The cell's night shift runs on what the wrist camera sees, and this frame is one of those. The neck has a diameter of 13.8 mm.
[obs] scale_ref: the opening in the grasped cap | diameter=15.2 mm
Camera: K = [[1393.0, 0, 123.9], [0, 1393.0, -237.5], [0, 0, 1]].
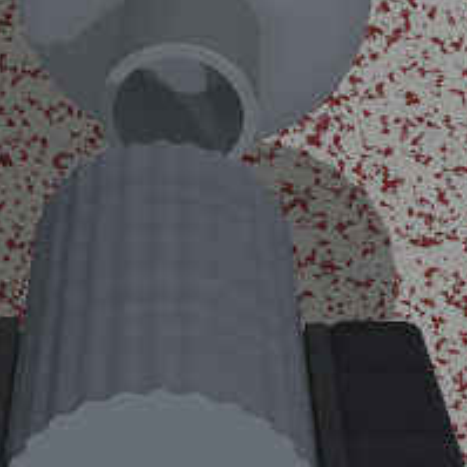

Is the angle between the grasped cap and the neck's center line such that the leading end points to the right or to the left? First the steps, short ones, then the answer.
Leading end at (162, 248)
10 mm back along its center line: (161, 349)
If it were straight, that would be at (151, 344)
The difference has a component of 10.8 px to the right
At about 15.04 px/mm, that's 10.8 / 15.04 = 0.7 mm
Its tail end leans asin(0.7 / 10) = 4° that way, so its leading end points to the left
Answer: Left
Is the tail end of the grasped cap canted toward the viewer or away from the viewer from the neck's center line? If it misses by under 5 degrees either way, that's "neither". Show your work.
Leading end at (162, 248)
10 mm back along its center line: (161, 349)
If it were straight, that would be at (151, 344)
The difference has a component of 4.2 px away from the viewer
At about 12.26 px/mm, that's 4.2 / 12.26 = 0.3 mm
Its tail end leans asin(0.3 / 10) = 2° that way, so its leading end points toward the viewer
Answer: neither
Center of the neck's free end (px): (177, 115)
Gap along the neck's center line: 17.8 mm
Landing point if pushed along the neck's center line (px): (177, 115)
